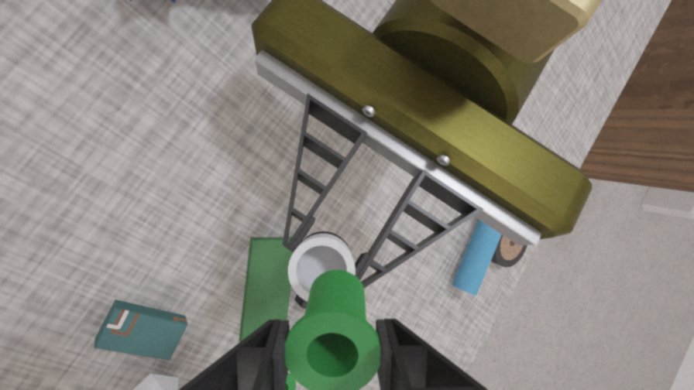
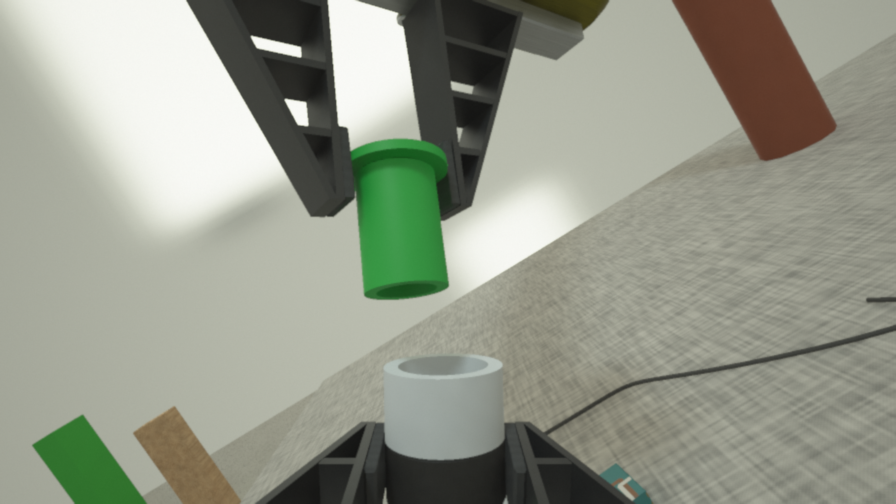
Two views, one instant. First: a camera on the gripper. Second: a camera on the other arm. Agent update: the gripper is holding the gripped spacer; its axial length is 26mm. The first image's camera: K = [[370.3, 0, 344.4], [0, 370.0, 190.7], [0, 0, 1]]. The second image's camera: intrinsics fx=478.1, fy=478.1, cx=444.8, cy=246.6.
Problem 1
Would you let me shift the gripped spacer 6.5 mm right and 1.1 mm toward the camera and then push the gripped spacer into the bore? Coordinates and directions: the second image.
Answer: Not yet. Tilt the gripped spacer's tail end 5.3° right and 14.9° toward the camera, pivoting on its tip. Then make that move, and push it straight in.
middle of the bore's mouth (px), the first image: x=321, y=270
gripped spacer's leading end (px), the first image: x=337, y=294
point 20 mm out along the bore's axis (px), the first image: x=319, y=285
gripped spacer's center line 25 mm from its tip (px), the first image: x=332, y=351
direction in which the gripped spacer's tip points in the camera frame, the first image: [0.02, -0.25, 0.97]
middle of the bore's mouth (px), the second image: x=443, y=364
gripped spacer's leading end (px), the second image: x=407, y=290
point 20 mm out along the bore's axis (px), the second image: x=440, y=258
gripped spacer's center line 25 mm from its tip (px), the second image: x=394, y=171
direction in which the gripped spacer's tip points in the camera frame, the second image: [0.13, 0.95, -0.28]
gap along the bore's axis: 13.9 mm
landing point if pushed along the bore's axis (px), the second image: x=408, y=364
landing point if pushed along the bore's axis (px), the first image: x=336, y=283

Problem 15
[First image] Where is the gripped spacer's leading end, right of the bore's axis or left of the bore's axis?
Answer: right

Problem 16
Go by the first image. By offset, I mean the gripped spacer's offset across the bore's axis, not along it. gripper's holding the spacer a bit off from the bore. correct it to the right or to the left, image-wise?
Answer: to the left
